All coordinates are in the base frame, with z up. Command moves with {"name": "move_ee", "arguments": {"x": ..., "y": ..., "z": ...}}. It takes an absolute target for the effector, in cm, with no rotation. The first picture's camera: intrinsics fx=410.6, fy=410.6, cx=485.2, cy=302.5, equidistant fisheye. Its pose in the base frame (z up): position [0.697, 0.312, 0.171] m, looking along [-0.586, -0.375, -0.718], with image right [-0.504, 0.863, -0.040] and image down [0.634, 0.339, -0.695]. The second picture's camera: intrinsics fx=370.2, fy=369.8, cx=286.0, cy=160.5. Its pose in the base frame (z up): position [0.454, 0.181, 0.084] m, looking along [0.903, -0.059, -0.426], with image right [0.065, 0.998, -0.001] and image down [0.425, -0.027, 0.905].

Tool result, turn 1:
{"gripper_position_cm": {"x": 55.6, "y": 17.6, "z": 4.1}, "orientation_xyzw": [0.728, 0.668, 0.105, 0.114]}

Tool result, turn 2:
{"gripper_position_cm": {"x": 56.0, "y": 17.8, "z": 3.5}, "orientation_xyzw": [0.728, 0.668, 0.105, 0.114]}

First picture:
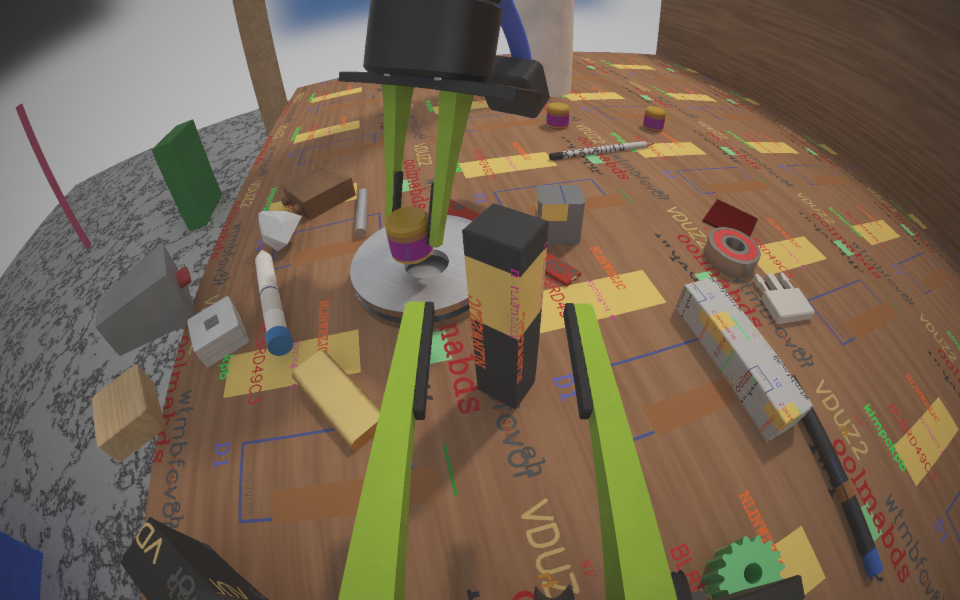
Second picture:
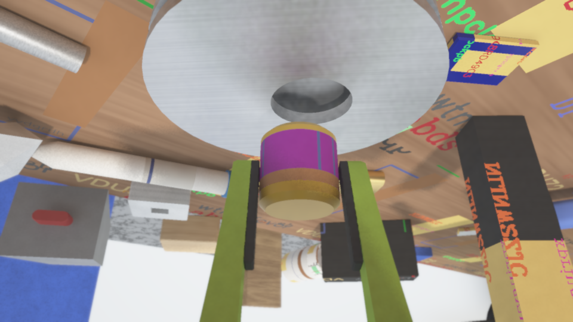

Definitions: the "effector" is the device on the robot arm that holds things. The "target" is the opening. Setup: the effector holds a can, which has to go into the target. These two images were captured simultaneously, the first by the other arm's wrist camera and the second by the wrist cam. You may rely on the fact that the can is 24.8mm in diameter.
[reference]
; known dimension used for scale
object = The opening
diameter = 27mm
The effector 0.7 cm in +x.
{"name": "move_ee", "arguments": {"x": 56.7, "y": 17.8, "z": 3.5}}

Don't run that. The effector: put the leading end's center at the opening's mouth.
{"name": "move_ee", "arguments": {"x": 55.5, "y": 18.3, "z": 2.5}}
